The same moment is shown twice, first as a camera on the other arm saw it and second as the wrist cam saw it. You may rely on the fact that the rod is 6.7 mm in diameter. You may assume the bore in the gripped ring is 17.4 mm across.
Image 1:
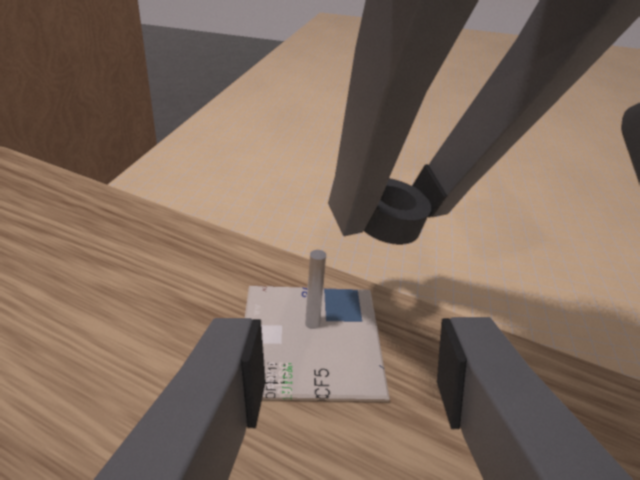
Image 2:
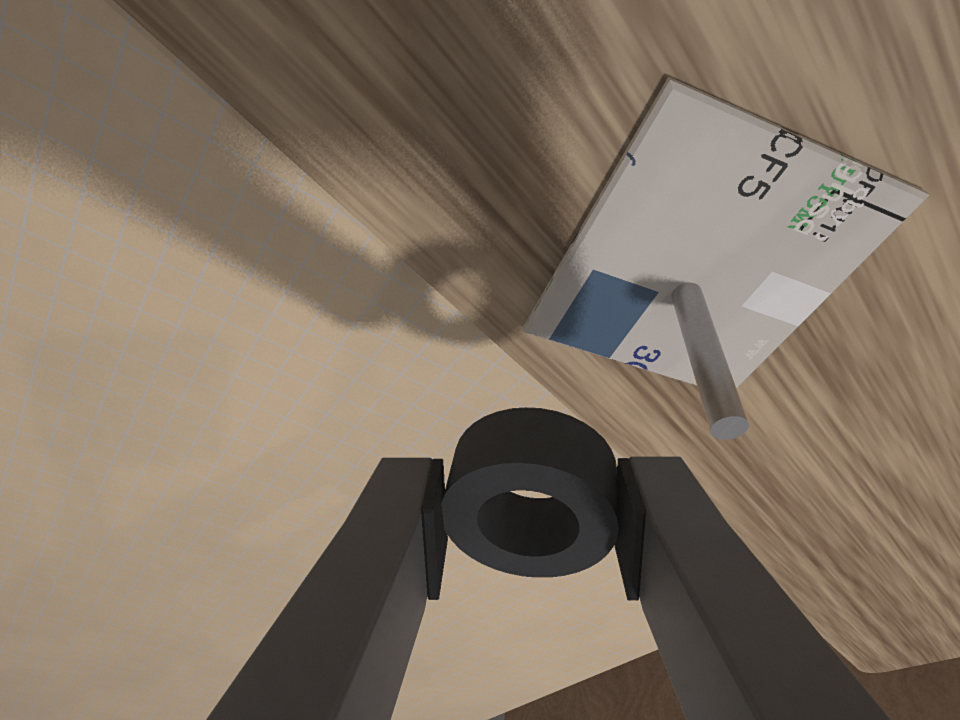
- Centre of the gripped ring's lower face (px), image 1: (386, 222)
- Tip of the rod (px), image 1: (318, 254)
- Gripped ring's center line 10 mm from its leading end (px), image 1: (394, 203)
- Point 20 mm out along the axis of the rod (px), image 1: (321, 211)
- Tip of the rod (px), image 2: (729, 428)
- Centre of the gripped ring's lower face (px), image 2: (534, 466)
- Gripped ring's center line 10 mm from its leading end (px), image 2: (529, 509)
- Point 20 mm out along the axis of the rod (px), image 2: (761, 527)
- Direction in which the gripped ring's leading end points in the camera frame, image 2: [0.14, -0.60, 0.79]
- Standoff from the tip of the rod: 4 mm
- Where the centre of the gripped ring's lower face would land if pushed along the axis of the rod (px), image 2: (533, 449)
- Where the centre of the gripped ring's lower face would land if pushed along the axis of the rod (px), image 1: (385, 230)
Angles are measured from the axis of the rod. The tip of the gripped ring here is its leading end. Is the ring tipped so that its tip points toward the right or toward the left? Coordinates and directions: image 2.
Its tip points toward the right.
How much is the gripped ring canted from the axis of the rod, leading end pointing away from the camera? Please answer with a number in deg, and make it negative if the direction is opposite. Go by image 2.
9
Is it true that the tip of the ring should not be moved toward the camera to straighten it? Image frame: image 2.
No
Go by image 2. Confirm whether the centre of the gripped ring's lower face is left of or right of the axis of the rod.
Left
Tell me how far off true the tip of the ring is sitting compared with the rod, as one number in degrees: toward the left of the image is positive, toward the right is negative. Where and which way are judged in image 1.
10°
